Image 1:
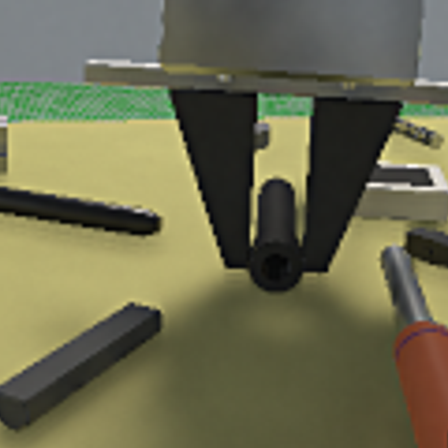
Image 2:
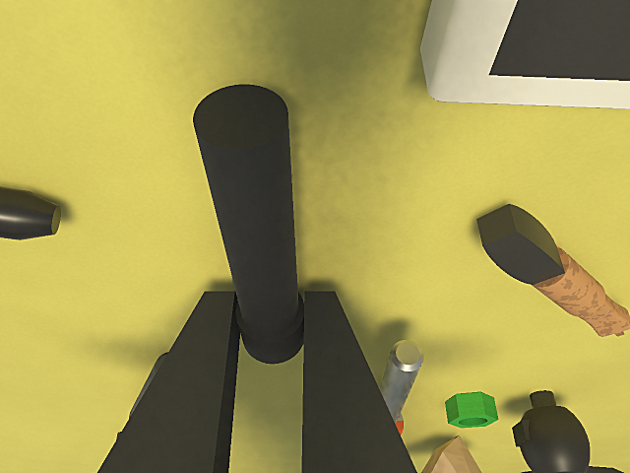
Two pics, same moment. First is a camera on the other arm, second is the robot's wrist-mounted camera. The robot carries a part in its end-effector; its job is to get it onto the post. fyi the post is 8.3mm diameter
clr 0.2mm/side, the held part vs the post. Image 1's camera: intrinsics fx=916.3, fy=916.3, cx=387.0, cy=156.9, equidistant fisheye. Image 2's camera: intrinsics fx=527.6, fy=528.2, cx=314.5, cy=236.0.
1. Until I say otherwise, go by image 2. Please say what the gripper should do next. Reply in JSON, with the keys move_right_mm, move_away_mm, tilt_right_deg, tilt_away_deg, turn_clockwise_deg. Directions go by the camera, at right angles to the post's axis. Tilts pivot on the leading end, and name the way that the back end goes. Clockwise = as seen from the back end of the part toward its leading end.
{"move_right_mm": 33.9, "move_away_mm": -1.2, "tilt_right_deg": 0, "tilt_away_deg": 0, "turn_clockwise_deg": 0}
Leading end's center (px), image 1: (276, 268)
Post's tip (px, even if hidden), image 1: (393, 257)
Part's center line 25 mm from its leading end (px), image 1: (276, 239)
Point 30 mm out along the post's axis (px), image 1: (382, 224)
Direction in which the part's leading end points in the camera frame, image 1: [0.11, 0.25, -0.96]
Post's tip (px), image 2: (407, 353)
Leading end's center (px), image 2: (274, 334)
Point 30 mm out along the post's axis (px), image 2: (429, 295)
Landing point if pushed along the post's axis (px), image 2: (274, 334)
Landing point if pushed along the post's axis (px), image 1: (276, 268)
